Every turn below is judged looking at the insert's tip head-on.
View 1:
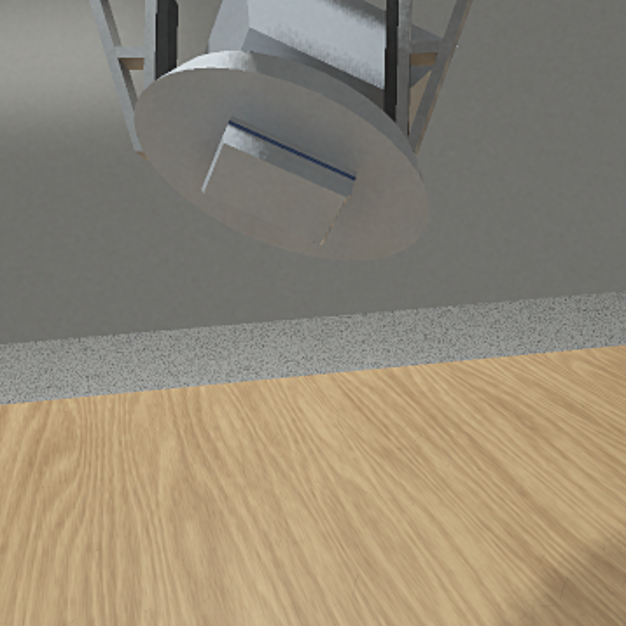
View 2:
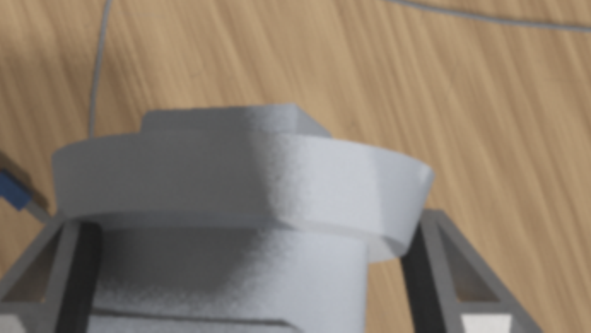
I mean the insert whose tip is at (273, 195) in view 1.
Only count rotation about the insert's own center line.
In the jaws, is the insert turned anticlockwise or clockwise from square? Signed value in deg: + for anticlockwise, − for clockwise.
-25.7
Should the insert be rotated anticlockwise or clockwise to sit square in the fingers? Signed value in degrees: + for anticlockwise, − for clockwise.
25.7
